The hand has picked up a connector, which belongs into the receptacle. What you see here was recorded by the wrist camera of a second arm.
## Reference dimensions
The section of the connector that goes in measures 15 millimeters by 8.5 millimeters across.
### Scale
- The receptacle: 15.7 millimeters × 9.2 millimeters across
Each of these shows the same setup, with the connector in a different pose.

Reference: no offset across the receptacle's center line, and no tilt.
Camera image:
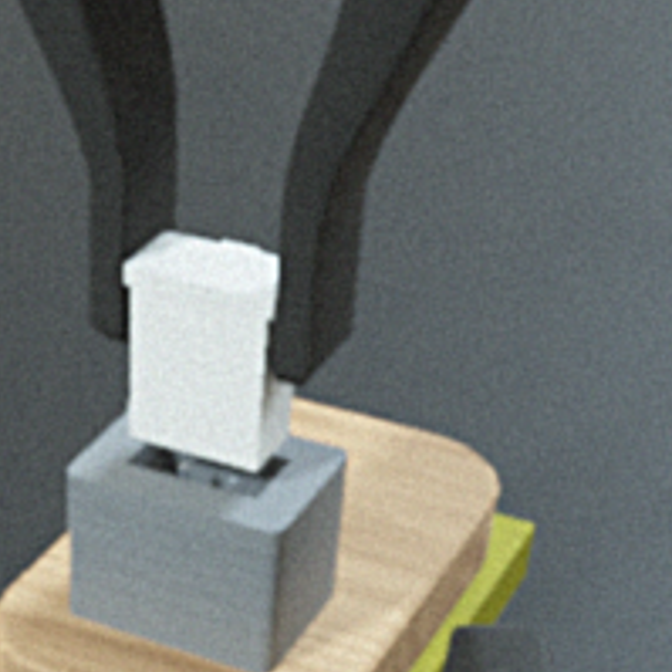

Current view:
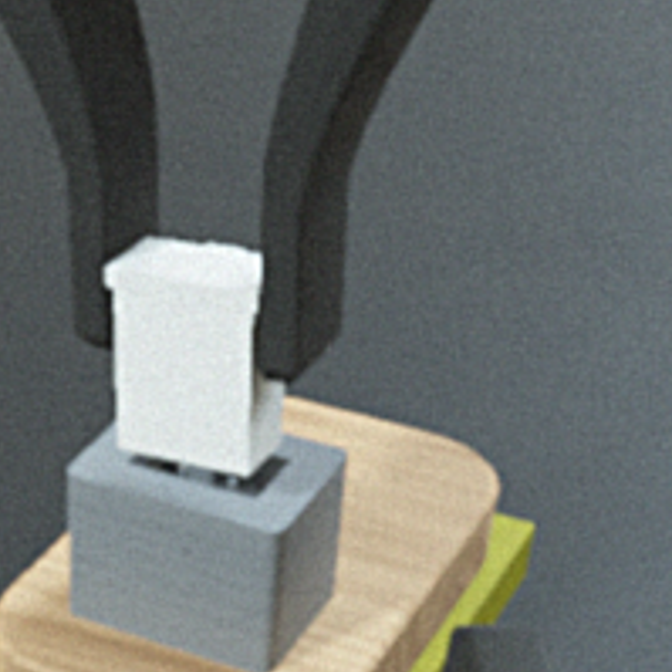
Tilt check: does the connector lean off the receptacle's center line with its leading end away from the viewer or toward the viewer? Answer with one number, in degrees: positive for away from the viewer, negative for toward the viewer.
-4

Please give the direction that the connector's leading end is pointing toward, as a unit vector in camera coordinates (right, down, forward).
[0.04, 0.82, 0.58]

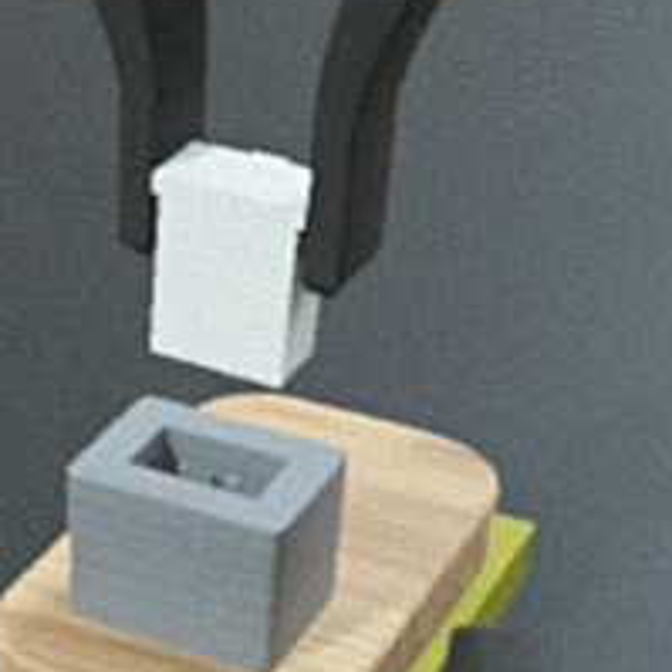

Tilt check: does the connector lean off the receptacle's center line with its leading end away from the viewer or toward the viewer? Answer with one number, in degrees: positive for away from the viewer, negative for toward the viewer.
1

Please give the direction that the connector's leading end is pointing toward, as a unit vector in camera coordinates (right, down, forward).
[-0.02, 0.76, 0.65]

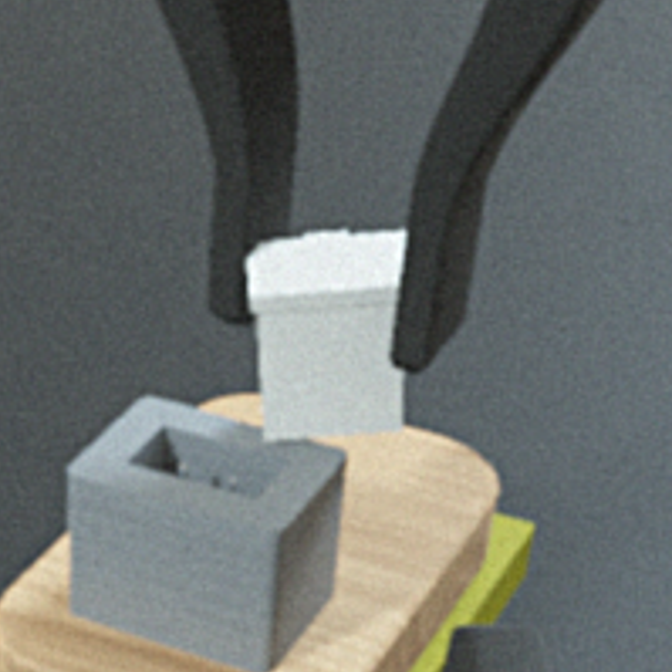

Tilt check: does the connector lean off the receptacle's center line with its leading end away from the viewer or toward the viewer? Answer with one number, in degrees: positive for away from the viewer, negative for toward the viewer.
11

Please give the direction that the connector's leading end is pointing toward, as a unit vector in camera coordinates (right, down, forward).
[0.12, 0.64, 0.76]
